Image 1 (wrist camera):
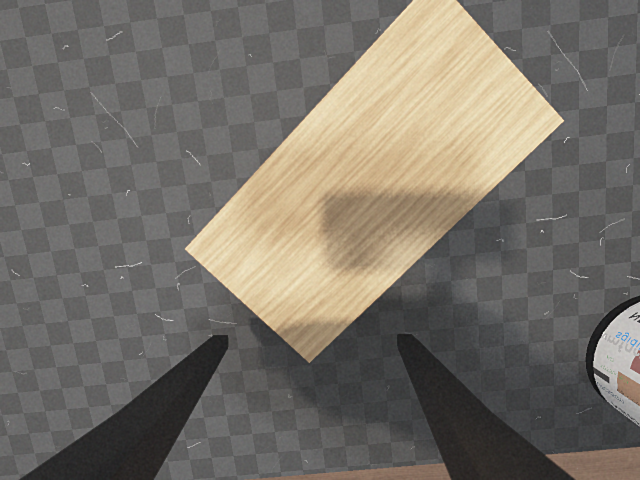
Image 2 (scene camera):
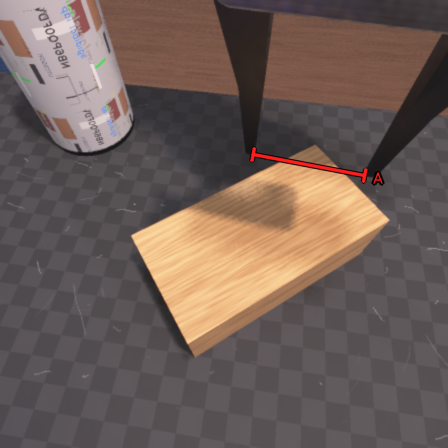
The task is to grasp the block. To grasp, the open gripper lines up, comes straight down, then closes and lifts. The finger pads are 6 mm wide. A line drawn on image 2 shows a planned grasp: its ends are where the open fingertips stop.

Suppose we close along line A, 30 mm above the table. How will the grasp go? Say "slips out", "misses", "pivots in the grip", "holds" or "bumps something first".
slips out

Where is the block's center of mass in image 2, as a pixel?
(258, 245)
